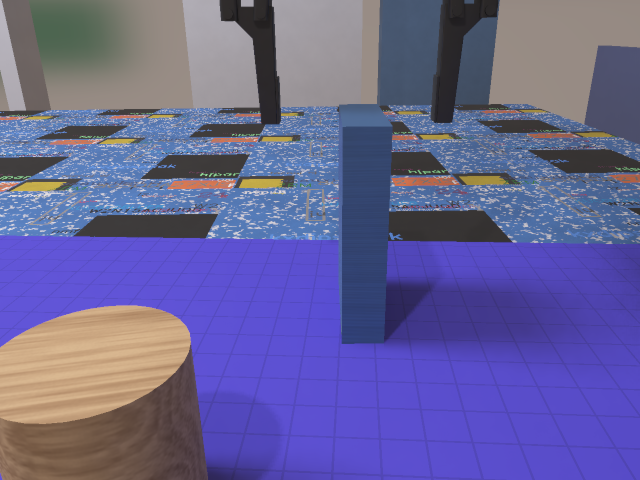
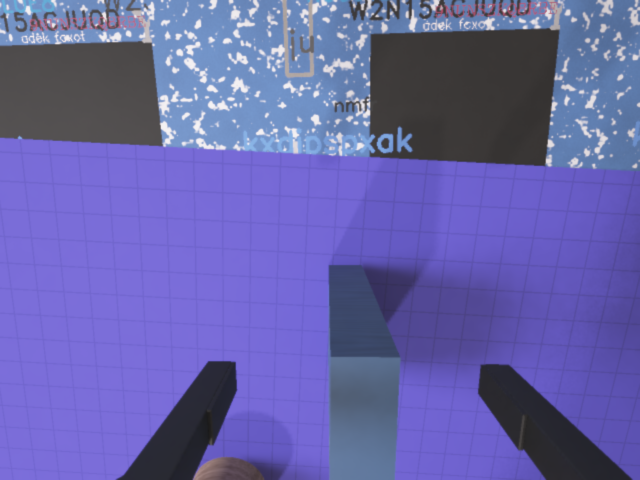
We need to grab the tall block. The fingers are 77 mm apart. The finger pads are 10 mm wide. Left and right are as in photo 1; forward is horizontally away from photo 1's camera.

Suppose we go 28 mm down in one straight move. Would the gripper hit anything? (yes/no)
no
